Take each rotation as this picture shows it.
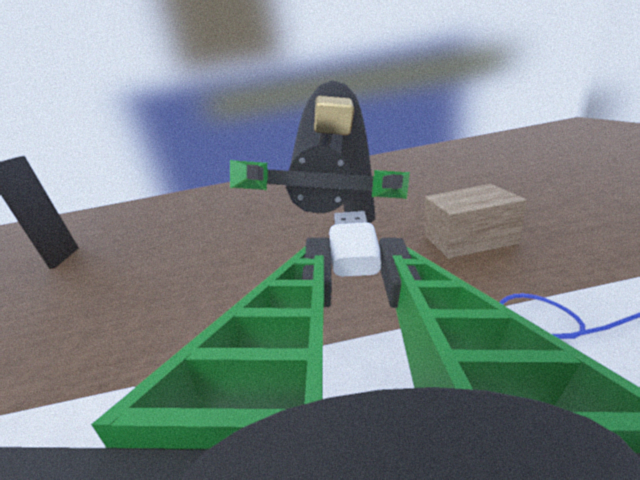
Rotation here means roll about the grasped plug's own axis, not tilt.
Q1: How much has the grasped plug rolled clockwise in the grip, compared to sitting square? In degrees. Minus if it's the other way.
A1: -4
